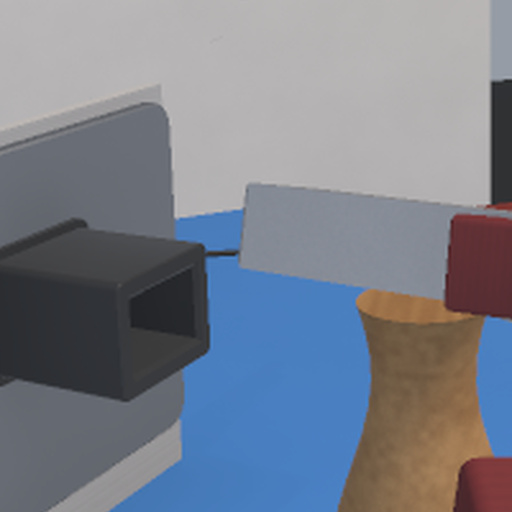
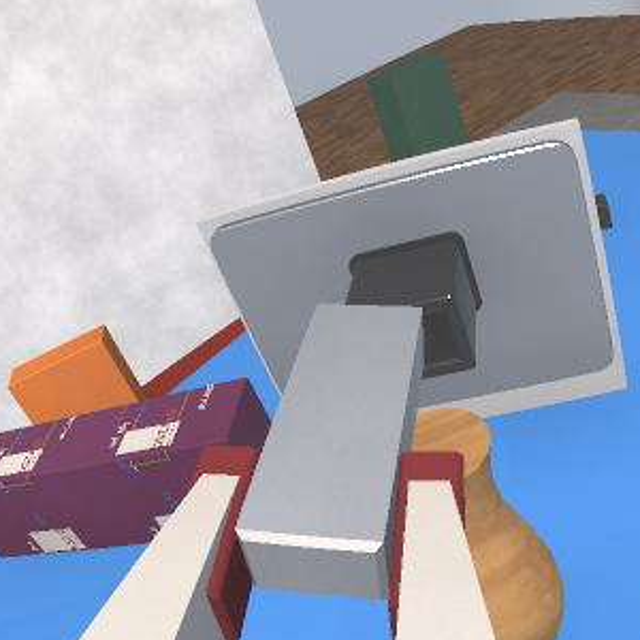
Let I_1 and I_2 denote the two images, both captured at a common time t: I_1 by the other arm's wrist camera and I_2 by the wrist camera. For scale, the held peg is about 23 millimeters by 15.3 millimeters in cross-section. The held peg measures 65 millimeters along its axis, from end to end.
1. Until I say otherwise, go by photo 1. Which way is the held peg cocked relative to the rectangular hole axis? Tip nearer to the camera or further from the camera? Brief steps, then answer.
Tip at (271, 225)
30 mm back along its center line: (418, 245)
If it were straight, that would be at (421, 242)
The difference has a component of 2.5 px nearer to the camera
At about 2.22 px/mm, that's 2.5 / 2.22 = 1.1 mm
Its tail end leans asin(1.1 / 30) = 2° that way, so its tip points further from the camera
Answer: Further
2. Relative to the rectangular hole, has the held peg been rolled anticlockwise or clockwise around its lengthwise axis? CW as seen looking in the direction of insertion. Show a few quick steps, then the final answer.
Across its tip, its midline runs from (267, 260) to (274, 191)
Matched to the rectangular hole, that would run from (272, 258) to (270, 192)
So it's rolled about 15° clockwise
Answer: Clockwise
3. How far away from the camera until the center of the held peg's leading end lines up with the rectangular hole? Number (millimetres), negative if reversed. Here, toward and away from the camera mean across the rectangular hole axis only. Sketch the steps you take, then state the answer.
Photo 1: tip at (271, 225), rectangular hole at (167, 320)
Photo 2: tip at (372, 331), rectangular hole at (408, 345)
Let g be the gap along the axis, d the offset away from photo 1's camera, and s the offset downward in photo 1
s ≈ -20.8 mm
In photo 1 it looks 16.3 mm out along the axis: 0.85 g + 0.53 d + 0.02 s = 16.3
In photo 2 it looks -8.4 mm across the axis (right is positive): 1.0 d + 0.04 s = -8.4
Solving: g = 24.4 mm, d = -7.6 mm
Answer: 7.6
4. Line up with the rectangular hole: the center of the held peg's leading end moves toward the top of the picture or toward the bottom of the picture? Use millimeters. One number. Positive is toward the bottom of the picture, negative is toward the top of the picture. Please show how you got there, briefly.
Tip at (271, 225), rectangular hole at (167, 320)
Gap along the axis ≈ 24.5 mm
Pushed straight in, it lands at (161, 213)
Its miss has a component of 105.4 px toward the top of the picture
Scale that way ≈ 5.07 px/mm
Offset = 105.4 / 5.07 = 20.8 mm
Answer: 20.8
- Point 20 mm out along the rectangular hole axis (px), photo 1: (254, 334)
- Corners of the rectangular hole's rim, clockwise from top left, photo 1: (131, 300), (196, 267), (199, 338), (136, 376)
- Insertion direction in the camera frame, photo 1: [-0.84, -0.08, 0.54]
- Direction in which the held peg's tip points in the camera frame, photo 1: [-0.82, -0.10, 0.57]
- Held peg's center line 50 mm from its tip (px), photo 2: (329, 501)
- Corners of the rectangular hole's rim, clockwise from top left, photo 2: (358, 331), (442, 312), (458, 359), (377, 376)
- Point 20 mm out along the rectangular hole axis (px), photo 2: (402, 393)
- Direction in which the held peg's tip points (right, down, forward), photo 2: [0.06, -0.55, 0.83]
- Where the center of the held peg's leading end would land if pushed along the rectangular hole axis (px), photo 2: (383, 276)
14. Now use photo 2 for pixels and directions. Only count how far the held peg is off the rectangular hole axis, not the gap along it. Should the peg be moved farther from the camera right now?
Yes
